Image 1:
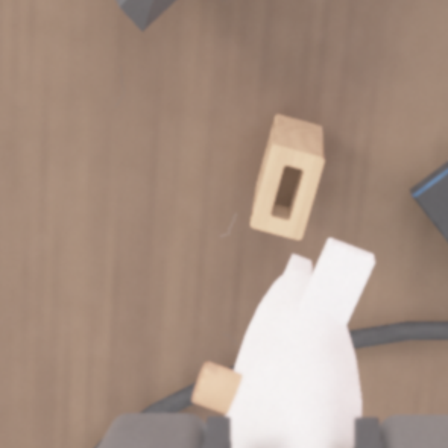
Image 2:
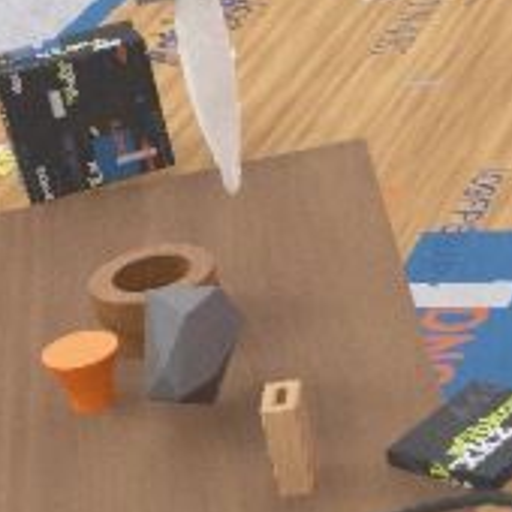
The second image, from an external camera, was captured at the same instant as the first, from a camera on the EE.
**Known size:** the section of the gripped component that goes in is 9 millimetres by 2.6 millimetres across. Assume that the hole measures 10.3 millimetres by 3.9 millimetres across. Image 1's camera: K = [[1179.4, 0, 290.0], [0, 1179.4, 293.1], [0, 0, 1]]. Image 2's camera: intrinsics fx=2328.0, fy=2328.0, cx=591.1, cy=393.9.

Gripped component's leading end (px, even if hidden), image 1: (289, 277)
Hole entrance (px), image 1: (287, 193)
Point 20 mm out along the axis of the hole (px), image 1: (285, 223)
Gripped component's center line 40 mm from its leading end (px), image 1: (291, 416)
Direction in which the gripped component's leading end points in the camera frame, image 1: [-0.01, -0.37, 0.93]
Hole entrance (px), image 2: (280, 396)
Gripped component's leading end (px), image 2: (234, 189)
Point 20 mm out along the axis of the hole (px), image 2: (266, 335)
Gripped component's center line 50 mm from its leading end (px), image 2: (199, 19)
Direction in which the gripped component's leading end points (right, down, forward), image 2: [0.11, 0.85, 0.52]
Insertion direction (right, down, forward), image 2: [0.14, 0.86, 0.50]
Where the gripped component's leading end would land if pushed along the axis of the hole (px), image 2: (281, 387)
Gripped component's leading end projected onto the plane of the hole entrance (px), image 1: (293, 165)
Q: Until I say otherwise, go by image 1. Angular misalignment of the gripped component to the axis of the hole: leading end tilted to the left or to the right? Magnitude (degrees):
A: Left, 1.0°
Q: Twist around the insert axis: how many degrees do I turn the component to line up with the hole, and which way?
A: 6.8°, counterclockwise
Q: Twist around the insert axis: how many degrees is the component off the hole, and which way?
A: 6.8°, clockwise
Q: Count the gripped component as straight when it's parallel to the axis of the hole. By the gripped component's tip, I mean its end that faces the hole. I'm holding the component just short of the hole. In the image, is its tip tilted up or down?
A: Up
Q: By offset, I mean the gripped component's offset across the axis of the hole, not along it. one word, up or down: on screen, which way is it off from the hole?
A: up
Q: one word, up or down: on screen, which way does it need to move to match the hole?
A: down
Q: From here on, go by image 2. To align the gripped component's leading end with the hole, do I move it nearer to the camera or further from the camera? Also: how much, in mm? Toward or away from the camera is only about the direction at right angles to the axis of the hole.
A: Nearer, 5 mm
